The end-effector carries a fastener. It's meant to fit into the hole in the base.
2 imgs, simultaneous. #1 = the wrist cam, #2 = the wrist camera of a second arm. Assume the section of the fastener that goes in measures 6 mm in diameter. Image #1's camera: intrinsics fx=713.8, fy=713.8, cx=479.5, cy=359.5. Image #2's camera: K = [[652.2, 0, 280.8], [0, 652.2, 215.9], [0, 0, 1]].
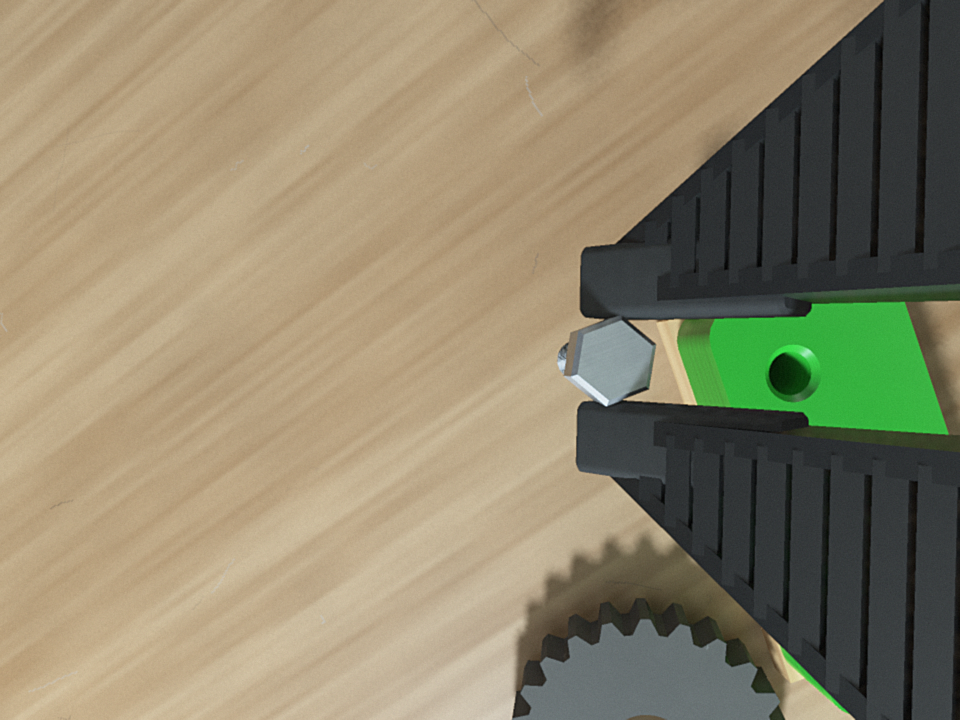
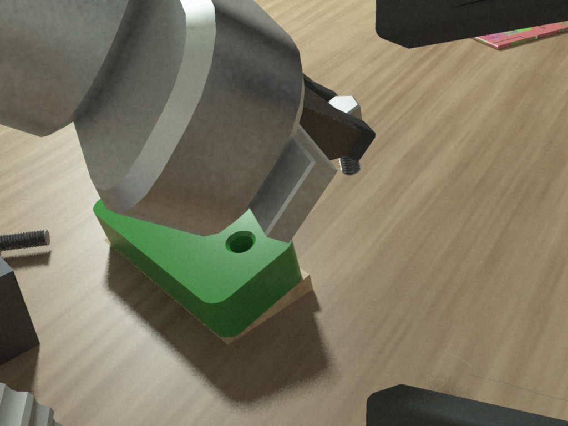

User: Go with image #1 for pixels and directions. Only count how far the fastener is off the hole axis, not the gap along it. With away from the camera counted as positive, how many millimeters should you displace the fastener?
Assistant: 39 mm

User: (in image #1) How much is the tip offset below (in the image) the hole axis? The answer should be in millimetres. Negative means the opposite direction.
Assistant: -1

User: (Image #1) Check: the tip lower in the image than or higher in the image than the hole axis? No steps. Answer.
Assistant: Higher
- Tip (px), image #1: [576, 360]
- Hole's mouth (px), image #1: [793, 373]
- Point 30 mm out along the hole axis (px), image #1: [912, 379]
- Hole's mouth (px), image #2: [240, 241]
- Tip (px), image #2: [350, 169]
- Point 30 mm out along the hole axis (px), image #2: [214, 166]
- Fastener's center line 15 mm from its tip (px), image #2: [344, 129]
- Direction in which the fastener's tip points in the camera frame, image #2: [0.19, 0.72, 0.67]
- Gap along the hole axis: 11 mm
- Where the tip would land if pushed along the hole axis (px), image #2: [355, 195]
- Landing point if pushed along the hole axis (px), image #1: [563, 359]
